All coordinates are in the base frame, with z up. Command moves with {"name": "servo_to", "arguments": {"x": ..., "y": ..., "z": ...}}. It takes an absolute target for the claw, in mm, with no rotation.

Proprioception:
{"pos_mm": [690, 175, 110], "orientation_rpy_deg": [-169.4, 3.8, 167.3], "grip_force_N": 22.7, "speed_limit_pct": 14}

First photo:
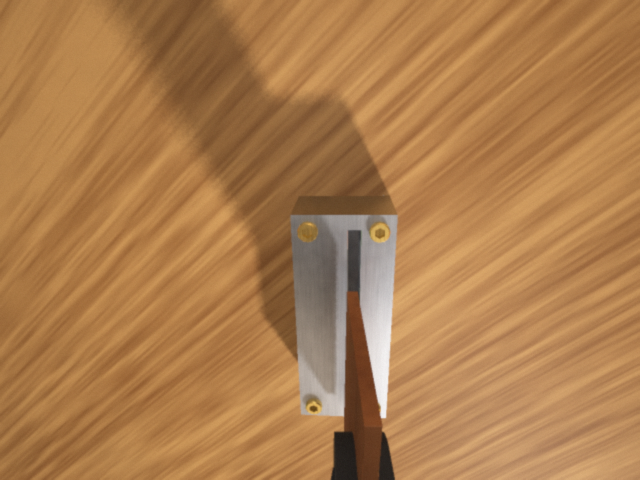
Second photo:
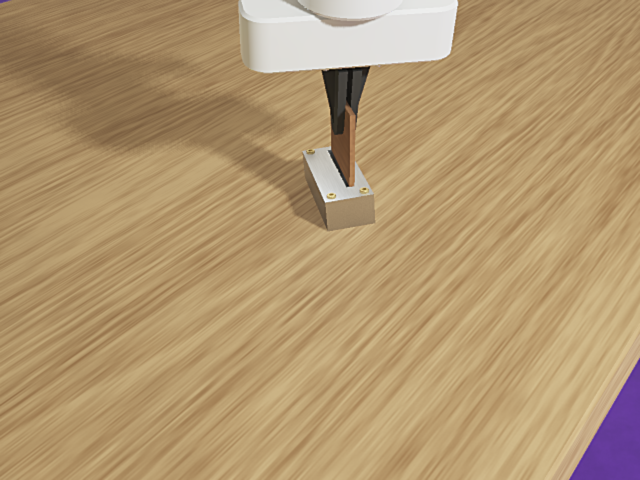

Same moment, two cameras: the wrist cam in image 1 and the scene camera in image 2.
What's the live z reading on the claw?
110
